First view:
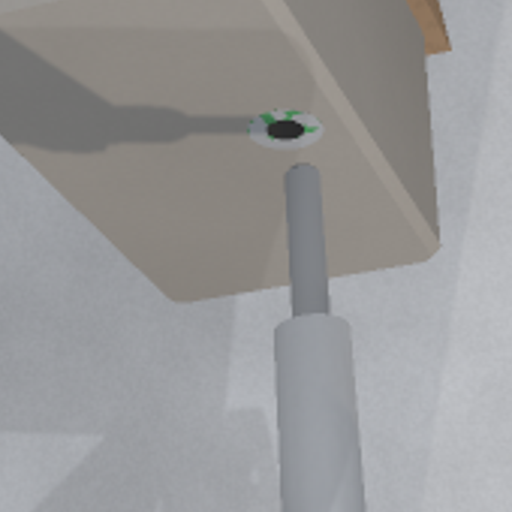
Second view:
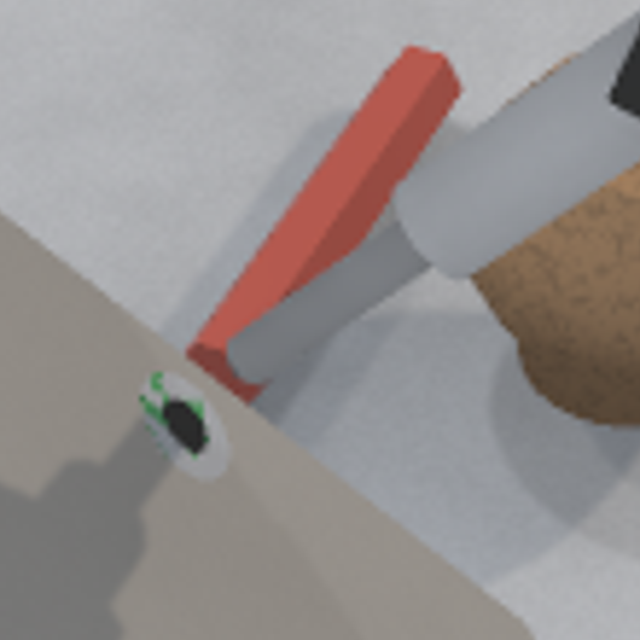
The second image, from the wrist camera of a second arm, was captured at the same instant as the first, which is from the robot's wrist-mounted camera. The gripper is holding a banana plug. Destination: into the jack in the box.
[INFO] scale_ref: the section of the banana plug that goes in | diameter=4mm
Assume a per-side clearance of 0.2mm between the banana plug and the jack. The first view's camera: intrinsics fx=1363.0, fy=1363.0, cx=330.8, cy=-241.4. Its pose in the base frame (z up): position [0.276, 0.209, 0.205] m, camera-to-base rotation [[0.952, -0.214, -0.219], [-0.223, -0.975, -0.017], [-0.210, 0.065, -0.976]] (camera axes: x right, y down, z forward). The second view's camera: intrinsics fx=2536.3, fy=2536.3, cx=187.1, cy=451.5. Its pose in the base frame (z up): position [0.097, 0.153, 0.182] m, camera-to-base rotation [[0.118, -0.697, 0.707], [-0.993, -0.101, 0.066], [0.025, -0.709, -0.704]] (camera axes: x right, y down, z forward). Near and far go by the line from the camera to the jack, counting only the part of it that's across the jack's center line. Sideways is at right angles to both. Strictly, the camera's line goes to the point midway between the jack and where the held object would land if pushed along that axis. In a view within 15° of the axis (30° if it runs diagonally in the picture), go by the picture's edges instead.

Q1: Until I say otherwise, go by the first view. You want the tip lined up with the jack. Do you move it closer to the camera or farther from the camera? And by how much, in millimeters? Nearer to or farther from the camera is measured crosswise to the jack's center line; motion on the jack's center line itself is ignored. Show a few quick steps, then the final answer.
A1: The first view: tip at (301, 169), jack at (285, 129)
The second view: tip at (239, 365), jack at (185, 425)
Let g be the gap along the axis, d the offset away from the first view's camera, and s the offset to the right in the first view
s ≈ 1.9 mm
In the first view it looks 4.3 mm out along the axis: 0.87 g + 0.5 d = 4.3
In the second view it looks -1.4 mm across the axis (down is positive): 0.98 d - 0.2 s = -1.4
Solving: g = 5.5 mm, d = -1.0 mm
Final answer: farther, 1.0 mm
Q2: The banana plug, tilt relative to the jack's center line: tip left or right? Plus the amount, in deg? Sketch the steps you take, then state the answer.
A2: Tip at (301, 169)
30 mm back along its center line: (320, 454)
If it were straight, that would be at (302, 454)
The difference has a component of 17.1 px right
At about 10.33 px/mm, that's 17.1 / 10.33 = 1.7 mm
Its back end leans asin(1.7 / 30) = 3° that way, so its tip points left
Final answer: left, 3°
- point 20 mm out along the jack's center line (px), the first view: (284, 300)
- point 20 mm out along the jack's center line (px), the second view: (391, 286)
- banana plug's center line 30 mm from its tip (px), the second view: (572, 133)
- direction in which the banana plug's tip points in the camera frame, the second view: [-0.71, 0.49, 0.50]
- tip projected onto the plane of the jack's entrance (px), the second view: (184, 403)
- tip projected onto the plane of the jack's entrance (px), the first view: (301, 125)
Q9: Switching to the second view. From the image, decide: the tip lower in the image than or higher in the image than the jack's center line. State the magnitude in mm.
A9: higher, 1.4 mm
